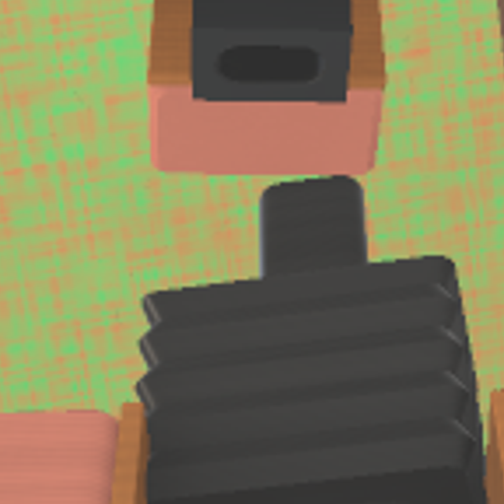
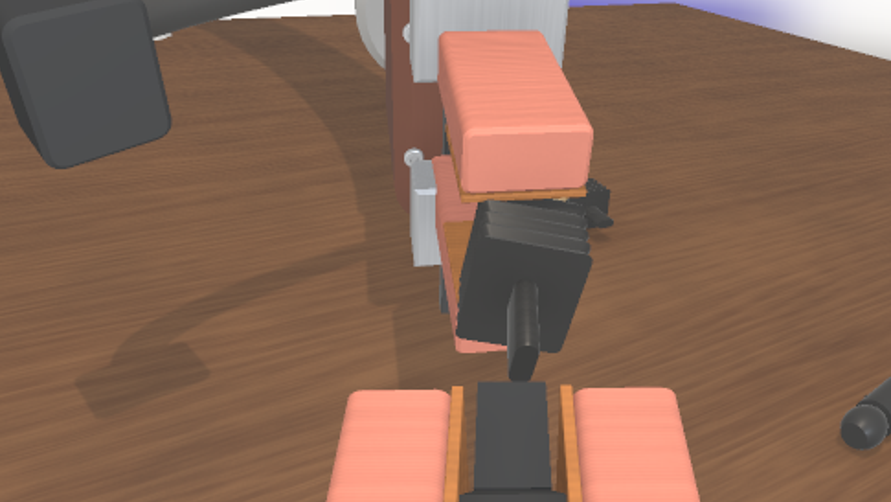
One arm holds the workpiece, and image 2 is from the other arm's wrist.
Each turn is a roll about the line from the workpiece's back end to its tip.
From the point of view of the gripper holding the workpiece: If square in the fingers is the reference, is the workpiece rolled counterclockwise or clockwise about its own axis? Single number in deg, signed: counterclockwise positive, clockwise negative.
9
